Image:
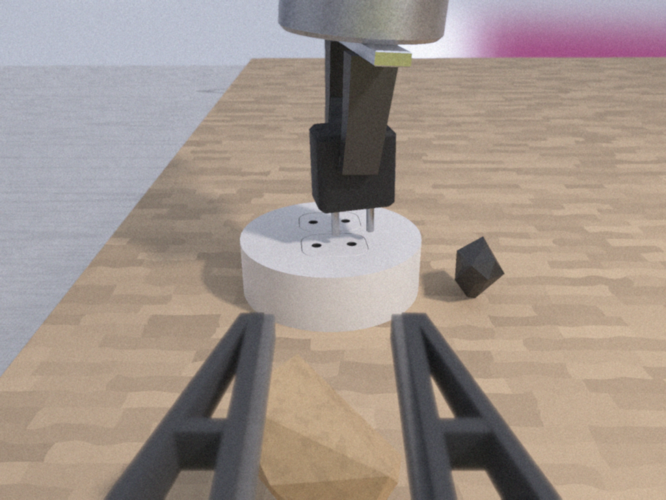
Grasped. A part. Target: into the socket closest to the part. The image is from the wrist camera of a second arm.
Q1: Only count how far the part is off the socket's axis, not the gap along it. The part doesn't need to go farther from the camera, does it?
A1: No, it doesn't.
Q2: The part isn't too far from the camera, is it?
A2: Yes, it is.
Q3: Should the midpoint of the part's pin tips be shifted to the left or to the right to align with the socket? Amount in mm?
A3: 10.2 mm left
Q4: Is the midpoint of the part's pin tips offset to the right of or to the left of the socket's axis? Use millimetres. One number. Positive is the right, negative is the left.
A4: 10.2
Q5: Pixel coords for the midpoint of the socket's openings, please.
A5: [334, 244]
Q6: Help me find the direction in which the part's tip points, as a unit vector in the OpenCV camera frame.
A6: [0.03, 0.88, 0.47]
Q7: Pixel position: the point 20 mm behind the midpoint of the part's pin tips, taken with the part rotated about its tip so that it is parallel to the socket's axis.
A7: [353, 198]
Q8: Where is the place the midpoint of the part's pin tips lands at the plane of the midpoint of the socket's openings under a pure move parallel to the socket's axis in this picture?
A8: [353, 243]
